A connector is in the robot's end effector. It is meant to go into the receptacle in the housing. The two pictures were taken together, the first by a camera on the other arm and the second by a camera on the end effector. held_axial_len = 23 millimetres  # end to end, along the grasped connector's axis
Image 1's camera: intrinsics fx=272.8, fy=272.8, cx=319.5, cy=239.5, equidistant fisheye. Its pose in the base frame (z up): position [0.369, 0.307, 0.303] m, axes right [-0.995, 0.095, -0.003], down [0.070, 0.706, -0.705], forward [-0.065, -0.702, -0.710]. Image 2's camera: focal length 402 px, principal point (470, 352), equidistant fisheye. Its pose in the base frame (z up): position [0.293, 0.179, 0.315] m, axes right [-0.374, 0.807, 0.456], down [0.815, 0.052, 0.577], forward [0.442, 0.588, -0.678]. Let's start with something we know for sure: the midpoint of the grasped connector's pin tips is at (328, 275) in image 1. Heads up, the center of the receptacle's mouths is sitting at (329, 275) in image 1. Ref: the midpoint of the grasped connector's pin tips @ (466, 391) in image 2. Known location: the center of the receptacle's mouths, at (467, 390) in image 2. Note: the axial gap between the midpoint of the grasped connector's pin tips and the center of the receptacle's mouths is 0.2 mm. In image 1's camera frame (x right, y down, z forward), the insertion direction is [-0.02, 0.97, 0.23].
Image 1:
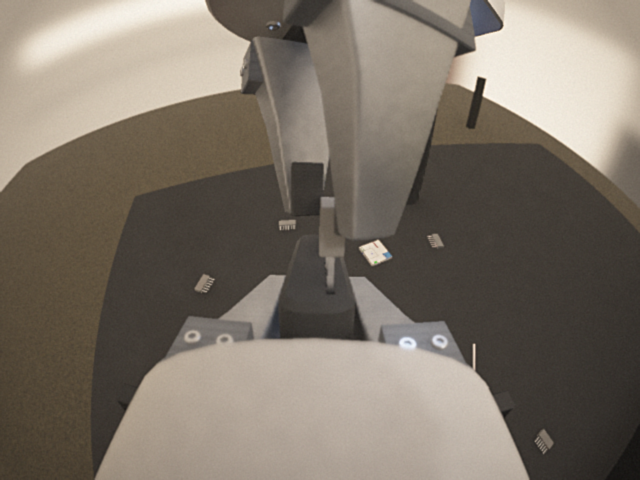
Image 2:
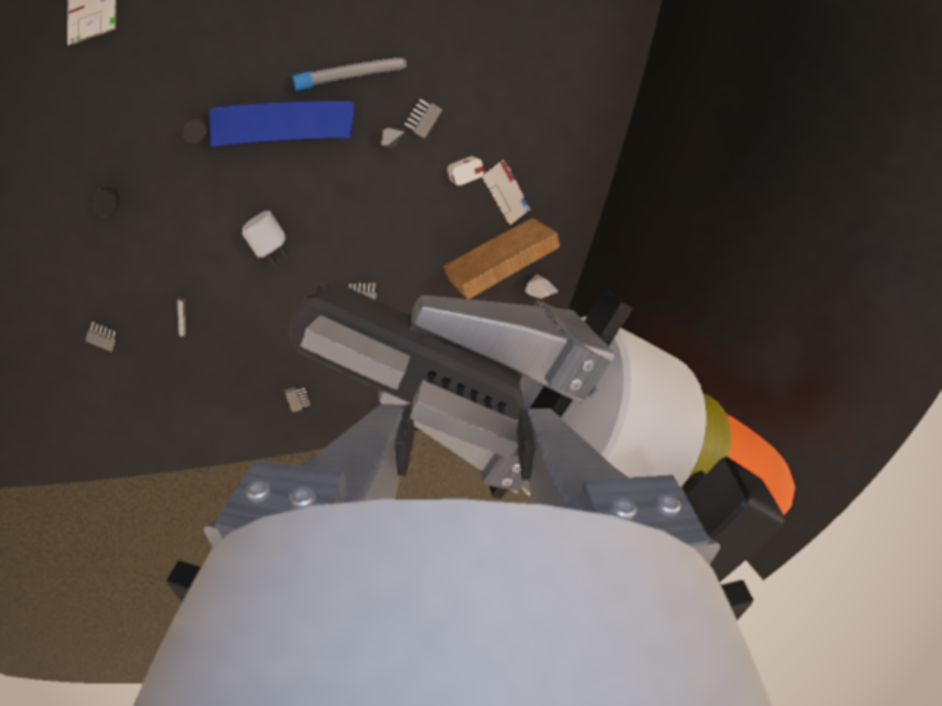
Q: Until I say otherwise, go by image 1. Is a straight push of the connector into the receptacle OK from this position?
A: Yes. It's lined up and straight, so push it straight in.

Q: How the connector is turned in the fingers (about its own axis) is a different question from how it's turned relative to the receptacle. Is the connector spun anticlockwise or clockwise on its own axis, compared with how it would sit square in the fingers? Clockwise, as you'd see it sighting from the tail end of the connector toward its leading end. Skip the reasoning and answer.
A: Clockwise

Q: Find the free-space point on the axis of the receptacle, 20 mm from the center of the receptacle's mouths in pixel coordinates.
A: (331, 213)

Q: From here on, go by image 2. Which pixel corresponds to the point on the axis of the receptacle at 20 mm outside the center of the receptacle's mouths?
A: (466, 424)

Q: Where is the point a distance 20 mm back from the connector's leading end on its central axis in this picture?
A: (465, 425)

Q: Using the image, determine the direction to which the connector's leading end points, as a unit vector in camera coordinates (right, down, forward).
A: [0.01, -0.40, 0.92]

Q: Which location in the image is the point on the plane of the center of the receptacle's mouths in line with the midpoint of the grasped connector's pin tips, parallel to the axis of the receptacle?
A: (466, 390)

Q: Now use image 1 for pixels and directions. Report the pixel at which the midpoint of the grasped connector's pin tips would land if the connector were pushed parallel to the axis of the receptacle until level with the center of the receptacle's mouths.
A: (328, 275)
